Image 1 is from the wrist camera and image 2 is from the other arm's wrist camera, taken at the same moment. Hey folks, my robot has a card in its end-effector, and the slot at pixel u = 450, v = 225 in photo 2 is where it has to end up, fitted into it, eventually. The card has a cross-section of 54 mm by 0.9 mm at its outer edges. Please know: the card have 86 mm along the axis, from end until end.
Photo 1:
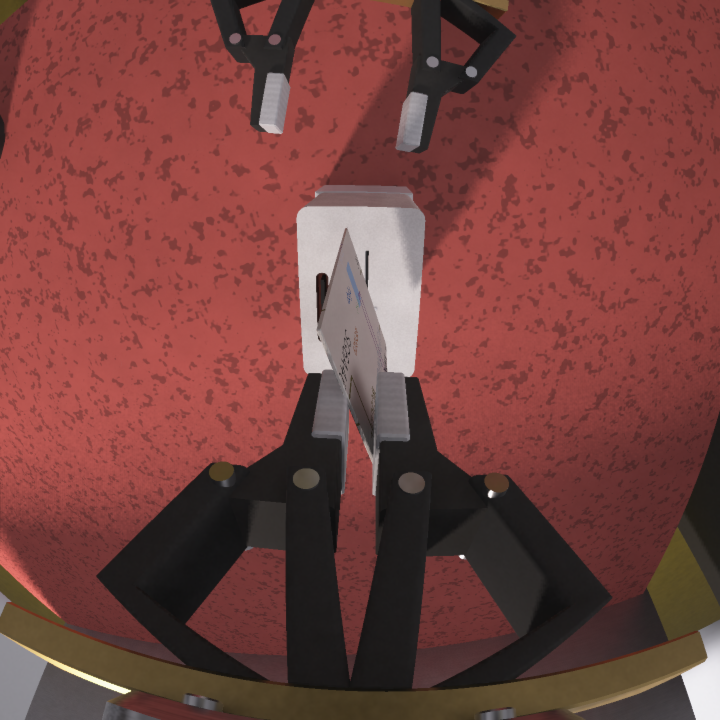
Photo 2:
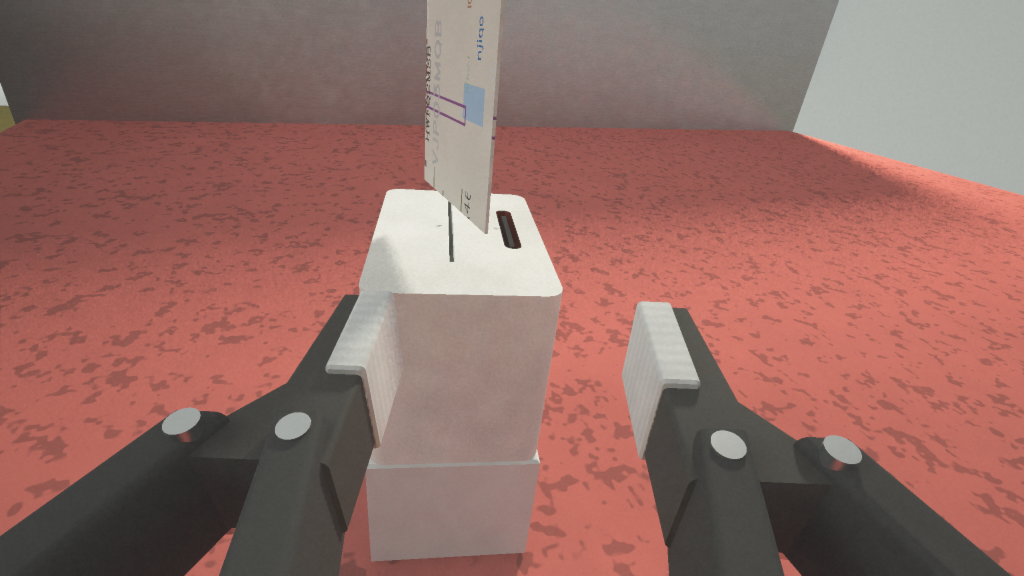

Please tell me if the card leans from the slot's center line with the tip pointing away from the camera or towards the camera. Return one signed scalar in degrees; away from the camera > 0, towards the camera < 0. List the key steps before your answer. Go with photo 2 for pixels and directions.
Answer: If it were straight, the card would be seen about 70° from end-on
It's seen about 73° from end-on
Its back end leans 73 - 70 = 3° away from the camera, so its tip points towards the camera
Answer: -3
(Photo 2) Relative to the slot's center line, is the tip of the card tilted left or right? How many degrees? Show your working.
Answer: Tip at (451, 203)
50 mm back along its center line: (459, 15)
If it were straight, that would be at (458, 15)
The difference has a component of 0.1 px right
At about 3.95 px/mm, that's 0.1 / 3.95 = 0.0 mm
Its back end leans asin(0.0 / 50) = 0° that way
Answer: 0°
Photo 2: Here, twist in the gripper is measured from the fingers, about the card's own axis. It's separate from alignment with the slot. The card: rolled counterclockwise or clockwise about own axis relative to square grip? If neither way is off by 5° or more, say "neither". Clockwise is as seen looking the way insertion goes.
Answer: Counterclockwise
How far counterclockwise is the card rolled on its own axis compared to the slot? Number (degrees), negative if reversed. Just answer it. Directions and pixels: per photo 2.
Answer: 18
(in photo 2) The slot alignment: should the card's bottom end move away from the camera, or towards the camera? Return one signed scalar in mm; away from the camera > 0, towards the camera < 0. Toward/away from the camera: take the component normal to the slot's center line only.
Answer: 14.1
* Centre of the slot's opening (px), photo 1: (366, 309)
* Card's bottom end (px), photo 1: (366, 289)
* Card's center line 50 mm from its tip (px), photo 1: (364, 351)
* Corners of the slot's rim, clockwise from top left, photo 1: (365, 253), (368, 253), (366, 360), (363, 360)
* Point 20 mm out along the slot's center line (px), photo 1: (365, 327)
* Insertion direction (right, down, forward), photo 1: [0.03, -0.48, 0.88]
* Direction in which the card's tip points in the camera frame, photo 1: [0.03, -0.52, 0.85]
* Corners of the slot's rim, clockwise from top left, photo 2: (447, 199), (451, 199), (453, 259), (449, 259)
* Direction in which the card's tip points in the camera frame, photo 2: [-0.09, 0.90, 0.43]
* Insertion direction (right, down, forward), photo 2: [-0.09, 0.88, 0.47]
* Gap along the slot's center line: 13.0 mm
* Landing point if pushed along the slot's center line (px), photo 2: (450, 242)
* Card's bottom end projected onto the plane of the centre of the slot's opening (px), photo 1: (367, 279)
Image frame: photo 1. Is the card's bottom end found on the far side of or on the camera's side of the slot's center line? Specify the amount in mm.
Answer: Camera's side, 14.1 mm
